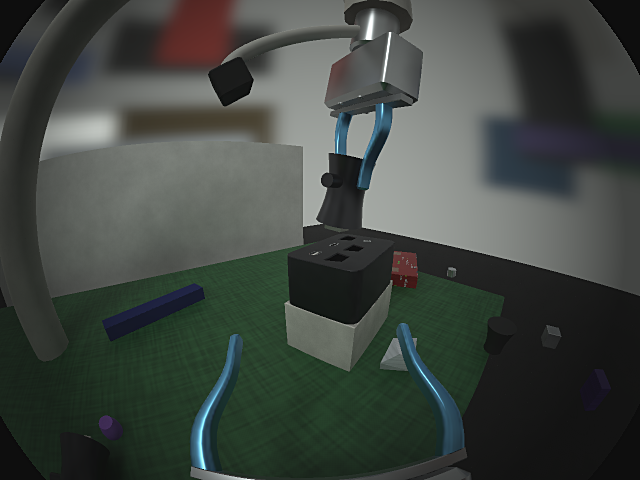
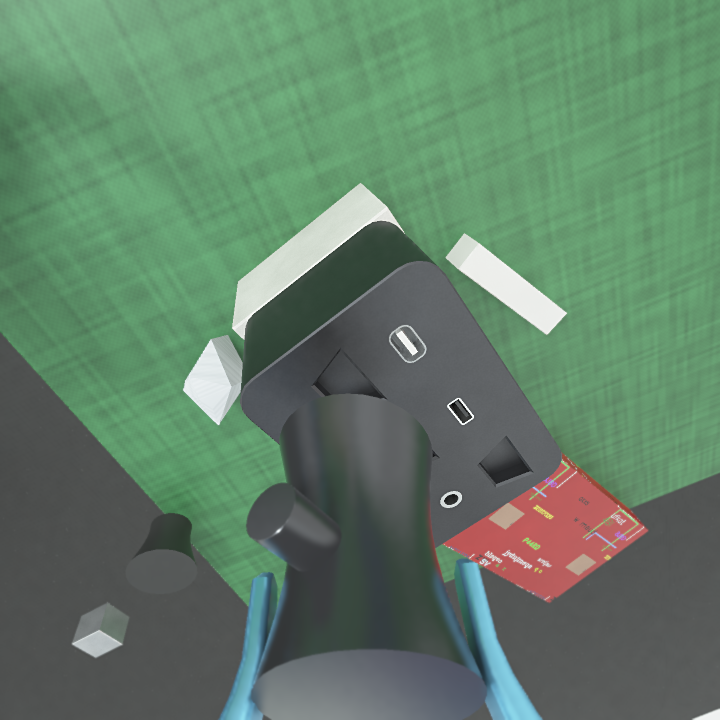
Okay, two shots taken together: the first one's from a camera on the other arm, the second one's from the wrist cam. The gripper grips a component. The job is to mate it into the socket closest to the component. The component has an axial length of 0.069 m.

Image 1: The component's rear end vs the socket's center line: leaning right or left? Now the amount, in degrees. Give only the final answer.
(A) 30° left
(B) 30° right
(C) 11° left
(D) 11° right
D
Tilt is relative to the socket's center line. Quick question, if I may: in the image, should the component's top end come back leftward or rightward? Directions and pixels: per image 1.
It should come back 11° leftward.
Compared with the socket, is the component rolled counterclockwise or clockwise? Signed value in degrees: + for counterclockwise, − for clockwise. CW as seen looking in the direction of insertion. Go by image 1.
-3
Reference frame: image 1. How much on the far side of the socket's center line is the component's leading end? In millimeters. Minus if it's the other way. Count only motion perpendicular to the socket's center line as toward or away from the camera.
-1.8
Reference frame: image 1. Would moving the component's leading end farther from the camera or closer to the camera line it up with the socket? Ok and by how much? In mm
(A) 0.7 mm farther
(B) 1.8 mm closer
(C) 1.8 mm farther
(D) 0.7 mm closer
C
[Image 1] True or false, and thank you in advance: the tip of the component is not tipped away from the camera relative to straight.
False
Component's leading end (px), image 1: x=338, y=229
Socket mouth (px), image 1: x=338, y=257
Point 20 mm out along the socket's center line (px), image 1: x=338, y=238
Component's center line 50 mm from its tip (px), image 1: x=348, y=178
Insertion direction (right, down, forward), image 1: [0.00, 0.97, 0.25]
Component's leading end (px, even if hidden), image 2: x=356, y=436
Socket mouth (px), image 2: x=346, y=388
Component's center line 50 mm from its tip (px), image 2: x=366, y=601
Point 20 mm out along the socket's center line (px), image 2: x=355, y=421
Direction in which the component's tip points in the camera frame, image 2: [-0.05, -0.61, 0.79]
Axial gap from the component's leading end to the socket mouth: 29.7 mm
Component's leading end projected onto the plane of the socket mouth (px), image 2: x=342, y=385
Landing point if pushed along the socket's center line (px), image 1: x=337, y=258
